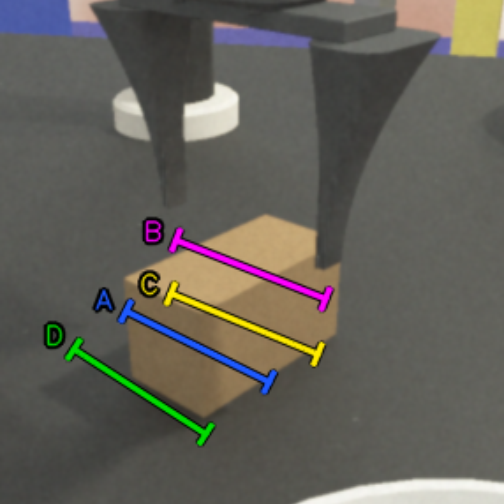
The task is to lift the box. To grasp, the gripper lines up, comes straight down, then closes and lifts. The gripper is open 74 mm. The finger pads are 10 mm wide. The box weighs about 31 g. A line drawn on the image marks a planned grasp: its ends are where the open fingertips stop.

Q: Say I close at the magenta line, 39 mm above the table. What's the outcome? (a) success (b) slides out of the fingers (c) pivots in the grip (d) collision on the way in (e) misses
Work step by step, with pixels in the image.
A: Open fingertips: (175, 240) and (325, 298)
Way in: clear.
The fingers overlap it by 3 mm from their tips.
Width at the pads: 37 mm
Once gripped, the pads press on it head-on.
Weight: about 31 g
Center of mass: (237, 307), 2 mm horizontally from the middle of where it's gripped
The pads can hold that.
Answer: a
